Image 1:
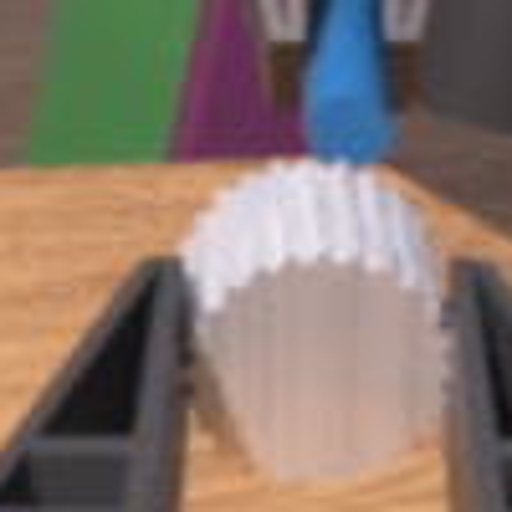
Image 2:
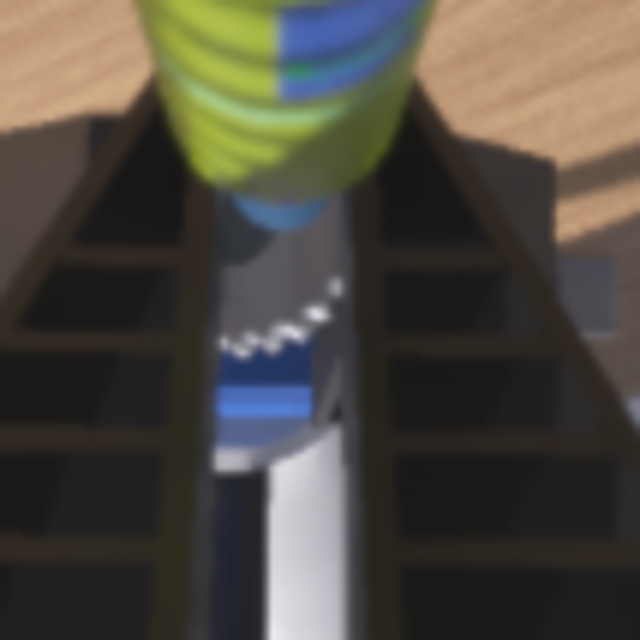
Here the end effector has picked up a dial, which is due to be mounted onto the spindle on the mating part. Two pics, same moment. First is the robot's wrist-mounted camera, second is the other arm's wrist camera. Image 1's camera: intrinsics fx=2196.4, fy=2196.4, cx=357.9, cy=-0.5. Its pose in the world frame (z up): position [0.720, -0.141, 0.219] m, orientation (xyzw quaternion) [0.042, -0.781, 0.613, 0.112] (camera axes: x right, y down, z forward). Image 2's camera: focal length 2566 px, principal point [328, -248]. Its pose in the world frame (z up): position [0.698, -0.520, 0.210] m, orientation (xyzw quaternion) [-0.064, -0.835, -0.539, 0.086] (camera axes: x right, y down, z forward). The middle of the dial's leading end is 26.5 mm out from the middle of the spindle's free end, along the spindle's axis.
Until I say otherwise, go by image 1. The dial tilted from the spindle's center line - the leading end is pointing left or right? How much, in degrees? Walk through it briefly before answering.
Leading end at [305, 271]
10 mm back along its center line: [314, 334]
If it were straight, that would be at [307, 335]
The difference has a component of 7.0 px right
At about 12.8 px/mm, that's 7.0 / 12.8 = 0.5 mm
Its rear end leans asin(0.5 / 10) = 3° that way, so its leading end points left
So: Left, 3°

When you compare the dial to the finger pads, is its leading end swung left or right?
Left

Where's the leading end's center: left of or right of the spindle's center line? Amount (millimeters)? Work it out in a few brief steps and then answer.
Leading end at [305, 271], spindle at [347, 133]
Gap along the axis ≈ 26.5 mm
Pushed straight on, it lands at [301, 127]
Its miss has a component of 45.3 px left
Scale that way ≈ 10.69 px/mm
Offset = 45.3 / 10.69 = 4.2 mm
So: Left, 4.2 mm

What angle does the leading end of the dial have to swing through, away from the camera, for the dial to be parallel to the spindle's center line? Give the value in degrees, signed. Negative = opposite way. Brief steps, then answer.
Leading end at [305, 271]
10 mm back along its center line: [314, 334]
If it were straight, that would be at [307, 335]
The difference has a component of 0.9 px towards the camera
At about 11.0 px/mm, that's 0.9 / 11.0 = 0.1 mm
Its rear end leans asin(0.1 / 10) = 1° that way, so its leading end points away from the camera
So: -1

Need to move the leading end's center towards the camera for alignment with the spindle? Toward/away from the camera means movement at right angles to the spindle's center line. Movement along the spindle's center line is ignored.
No

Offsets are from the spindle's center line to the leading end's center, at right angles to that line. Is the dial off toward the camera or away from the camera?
toward the camera
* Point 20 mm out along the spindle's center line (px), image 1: [354, 238]
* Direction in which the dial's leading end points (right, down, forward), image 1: [-0.09, -0.38, 0.92]
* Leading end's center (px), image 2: [230, 216]
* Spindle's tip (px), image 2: [283, 174]
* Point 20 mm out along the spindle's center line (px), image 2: [282, 201]
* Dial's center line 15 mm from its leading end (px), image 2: [243, 233]
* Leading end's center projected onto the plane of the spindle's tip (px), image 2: [224, 182]

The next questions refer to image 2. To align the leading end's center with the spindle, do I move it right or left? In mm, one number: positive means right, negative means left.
4.3

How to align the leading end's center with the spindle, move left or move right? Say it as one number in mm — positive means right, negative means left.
4.3
